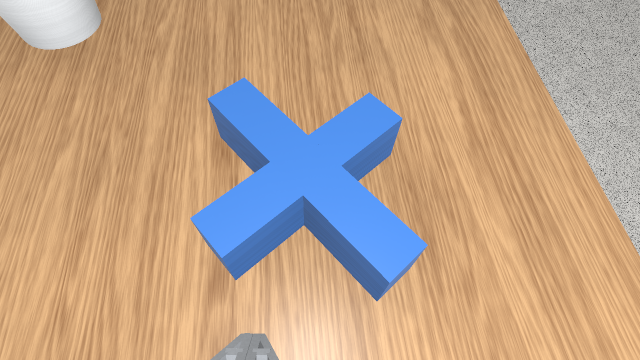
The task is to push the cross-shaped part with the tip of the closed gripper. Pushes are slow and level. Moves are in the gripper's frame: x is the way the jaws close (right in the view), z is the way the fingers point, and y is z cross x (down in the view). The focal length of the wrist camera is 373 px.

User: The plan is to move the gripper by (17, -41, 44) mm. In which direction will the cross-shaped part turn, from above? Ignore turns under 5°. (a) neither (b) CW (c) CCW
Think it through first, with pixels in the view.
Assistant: The push goes from (253, 342) to (303, 203).
In the view, it goes mostly up.
The center of mass is at (305, 181). Projected to the push's height, it's at (306, 187).
The push's line passes through the center of mass.
Pushing up, through the center of mass, slides it with almost no turn.
Answer: a

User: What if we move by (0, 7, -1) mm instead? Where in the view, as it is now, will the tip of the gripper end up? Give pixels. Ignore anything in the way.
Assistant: (253, 359)
